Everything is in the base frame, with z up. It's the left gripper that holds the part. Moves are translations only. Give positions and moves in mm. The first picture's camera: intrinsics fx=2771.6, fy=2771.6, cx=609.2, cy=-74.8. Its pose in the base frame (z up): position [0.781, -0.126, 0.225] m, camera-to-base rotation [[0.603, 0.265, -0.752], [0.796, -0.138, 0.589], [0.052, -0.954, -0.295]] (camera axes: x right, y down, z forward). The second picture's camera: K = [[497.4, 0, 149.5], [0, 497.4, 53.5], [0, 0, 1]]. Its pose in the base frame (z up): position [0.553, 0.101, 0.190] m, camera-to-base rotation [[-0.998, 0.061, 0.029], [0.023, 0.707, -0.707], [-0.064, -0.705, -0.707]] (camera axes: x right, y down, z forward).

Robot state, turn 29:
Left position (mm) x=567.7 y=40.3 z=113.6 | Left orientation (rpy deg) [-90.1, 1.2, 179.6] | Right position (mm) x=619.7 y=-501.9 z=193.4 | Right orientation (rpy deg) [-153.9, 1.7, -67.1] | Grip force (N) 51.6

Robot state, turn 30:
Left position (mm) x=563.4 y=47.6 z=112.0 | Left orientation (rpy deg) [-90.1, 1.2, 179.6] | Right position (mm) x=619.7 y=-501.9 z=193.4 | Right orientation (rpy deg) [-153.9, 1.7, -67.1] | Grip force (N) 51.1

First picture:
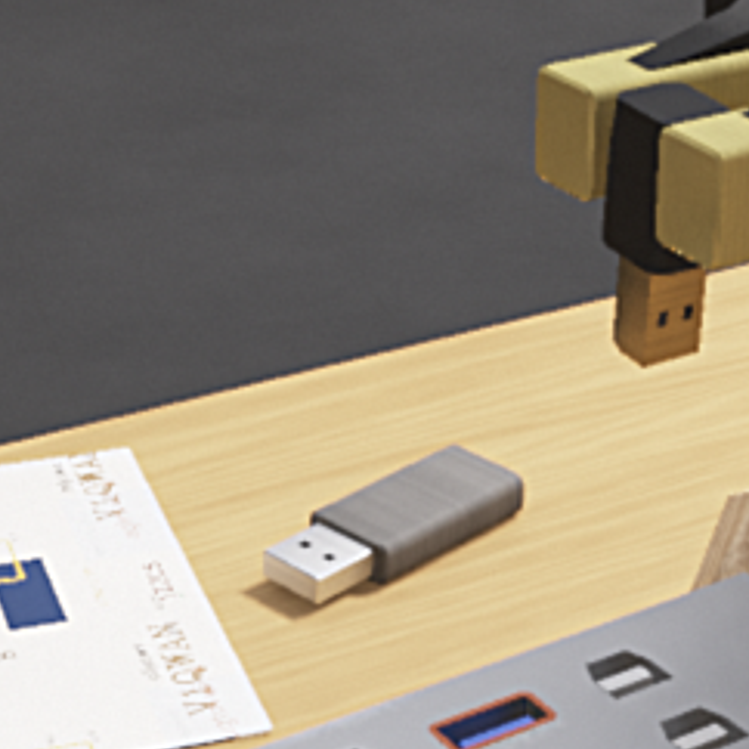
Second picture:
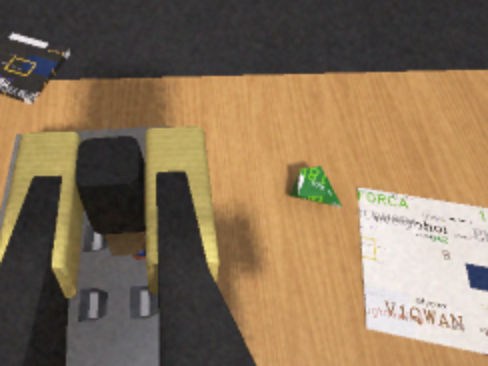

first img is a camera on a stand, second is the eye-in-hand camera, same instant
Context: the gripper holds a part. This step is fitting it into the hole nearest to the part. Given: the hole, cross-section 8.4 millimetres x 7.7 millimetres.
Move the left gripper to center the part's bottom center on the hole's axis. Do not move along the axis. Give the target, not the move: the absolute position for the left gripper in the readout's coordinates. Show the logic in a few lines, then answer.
Now at x=563.4 y=47.6 z=112.0
Move by x=-0.1 y=-0.8 z=0.0
x: 563.4 - 0.1 = 563.3
y: 47.6 - 0.8 = 46.8
z: 112.0 + 0.0 = 112.0
=> x=563.3 y=46.8 z=112.0
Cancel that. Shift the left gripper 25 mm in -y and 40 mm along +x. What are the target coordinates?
x=603.4 y=22.6 z=112.0
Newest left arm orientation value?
[-90.1, 1.2, 179.6]
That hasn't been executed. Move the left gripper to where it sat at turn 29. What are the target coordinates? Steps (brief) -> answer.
Now at x=563.4 y=47.6 z=112.0
Move by x=4.3 y=-7.3 z=1.6
x: 563.4 + 4.3 = 567.7
y: 47.6 - 7.3 = 40.3
z: 112.0 + 1.6 = 113.6
=> x=567.7 y=40.3 z=113.6
